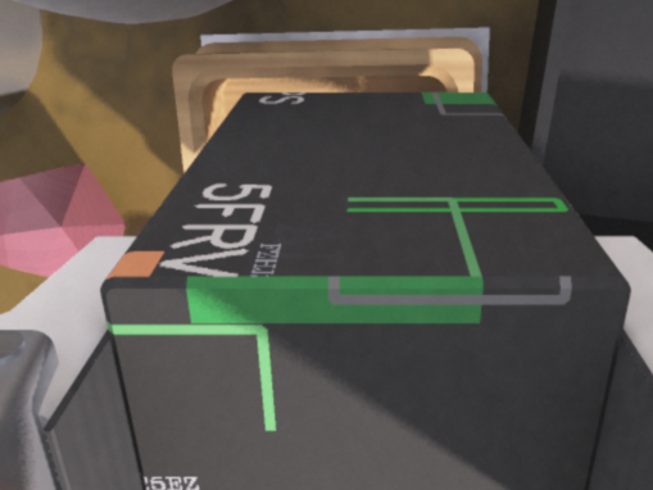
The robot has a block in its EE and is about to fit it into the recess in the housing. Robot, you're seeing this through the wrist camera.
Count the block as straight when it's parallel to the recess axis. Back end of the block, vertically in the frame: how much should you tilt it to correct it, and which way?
8°, up
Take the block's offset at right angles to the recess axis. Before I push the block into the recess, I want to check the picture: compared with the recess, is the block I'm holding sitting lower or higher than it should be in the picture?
higher
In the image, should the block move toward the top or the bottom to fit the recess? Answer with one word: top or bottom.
bottom
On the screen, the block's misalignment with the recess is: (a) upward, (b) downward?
(a) upward
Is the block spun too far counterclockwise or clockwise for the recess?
Clockwise
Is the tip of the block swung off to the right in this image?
No.
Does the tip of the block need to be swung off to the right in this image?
Yes.
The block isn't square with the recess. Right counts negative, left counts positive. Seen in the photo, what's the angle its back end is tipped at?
-7°
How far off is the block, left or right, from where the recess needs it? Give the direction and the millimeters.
9.4 mm right
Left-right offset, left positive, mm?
-9.4 mm
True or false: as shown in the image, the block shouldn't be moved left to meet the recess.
False
